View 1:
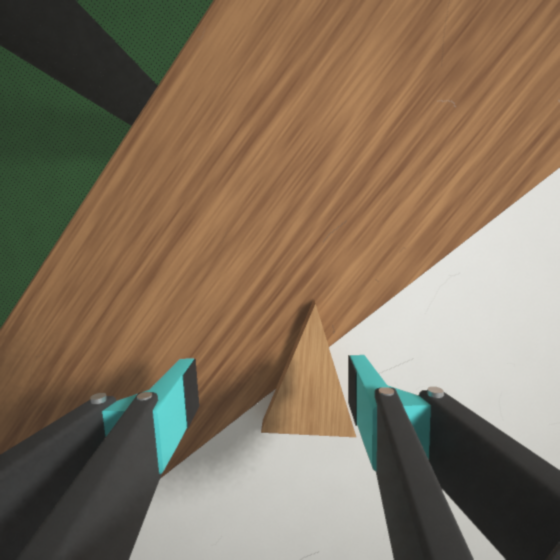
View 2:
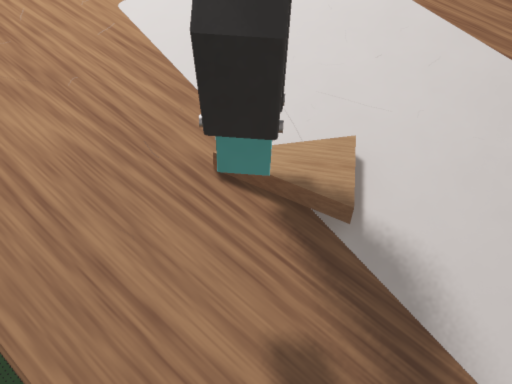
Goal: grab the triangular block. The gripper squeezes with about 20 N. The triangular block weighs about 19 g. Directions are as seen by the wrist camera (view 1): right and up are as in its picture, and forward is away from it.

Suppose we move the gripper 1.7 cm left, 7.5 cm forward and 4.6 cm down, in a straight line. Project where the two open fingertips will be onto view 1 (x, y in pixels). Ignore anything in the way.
(198, 419) and (298, 417)

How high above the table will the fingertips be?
-0.4 cm

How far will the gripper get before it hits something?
About 6.7 cm

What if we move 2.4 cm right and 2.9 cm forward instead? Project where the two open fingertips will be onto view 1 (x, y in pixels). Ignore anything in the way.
(258, 366) and (384, 363)

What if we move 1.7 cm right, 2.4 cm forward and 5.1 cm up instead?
(242, 266) and (372, 262)

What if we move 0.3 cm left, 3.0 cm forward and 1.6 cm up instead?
(206, 334) and (331, 331)

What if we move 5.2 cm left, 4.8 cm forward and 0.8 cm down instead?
(126, 372) and (238, 369)

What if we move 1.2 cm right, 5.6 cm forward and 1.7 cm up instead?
(240, 326) and (350, 323)

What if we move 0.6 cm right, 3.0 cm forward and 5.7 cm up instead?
(223, 257) and (349, 252)

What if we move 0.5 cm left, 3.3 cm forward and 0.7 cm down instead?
(202, 376) and (325, 373)

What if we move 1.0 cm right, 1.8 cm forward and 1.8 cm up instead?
(227, 335) and (362, 331)
